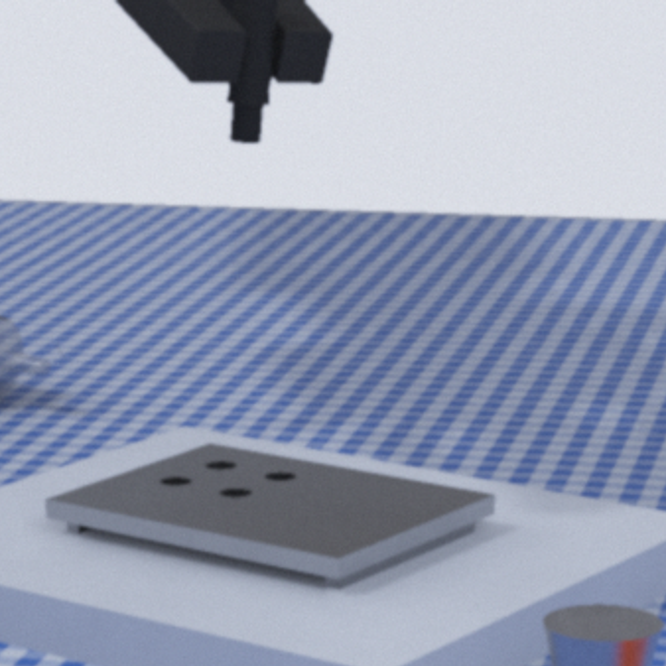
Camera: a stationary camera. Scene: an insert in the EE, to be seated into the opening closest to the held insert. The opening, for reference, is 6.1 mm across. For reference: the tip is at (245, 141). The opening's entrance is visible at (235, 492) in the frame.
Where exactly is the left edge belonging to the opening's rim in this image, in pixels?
(219, 492)
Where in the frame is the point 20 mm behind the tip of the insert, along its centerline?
(253, 26)
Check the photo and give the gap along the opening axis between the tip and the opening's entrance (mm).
65.5 mm
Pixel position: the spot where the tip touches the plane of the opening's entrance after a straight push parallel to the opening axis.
(246, 497)
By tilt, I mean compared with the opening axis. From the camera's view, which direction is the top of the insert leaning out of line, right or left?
Right
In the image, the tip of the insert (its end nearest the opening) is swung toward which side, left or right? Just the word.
left
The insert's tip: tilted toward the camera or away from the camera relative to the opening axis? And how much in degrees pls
0°
